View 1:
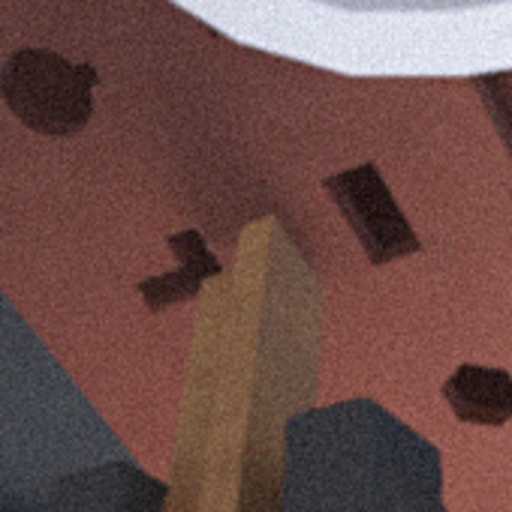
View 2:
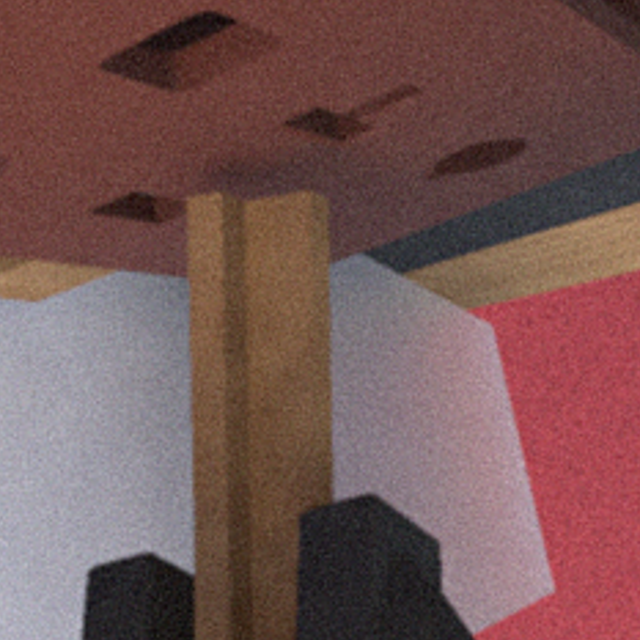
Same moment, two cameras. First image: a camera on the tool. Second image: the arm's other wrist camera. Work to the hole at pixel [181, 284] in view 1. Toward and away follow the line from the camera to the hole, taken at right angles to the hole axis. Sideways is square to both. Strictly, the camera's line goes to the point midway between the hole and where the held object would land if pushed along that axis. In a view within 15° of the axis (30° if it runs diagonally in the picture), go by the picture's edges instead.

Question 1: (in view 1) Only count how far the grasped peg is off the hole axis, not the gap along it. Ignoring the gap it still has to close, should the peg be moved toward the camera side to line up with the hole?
No
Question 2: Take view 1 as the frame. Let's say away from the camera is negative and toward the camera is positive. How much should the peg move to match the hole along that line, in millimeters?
-7 mm
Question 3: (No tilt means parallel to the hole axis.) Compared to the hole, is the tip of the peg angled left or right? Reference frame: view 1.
Left.
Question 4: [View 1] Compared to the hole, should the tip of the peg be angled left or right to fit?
Right.
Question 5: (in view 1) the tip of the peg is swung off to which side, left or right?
left
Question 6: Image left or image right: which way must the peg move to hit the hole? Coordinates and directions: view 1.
Image left
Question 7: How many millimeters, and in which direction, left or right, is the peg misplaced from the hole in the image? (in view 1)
5 mm, right
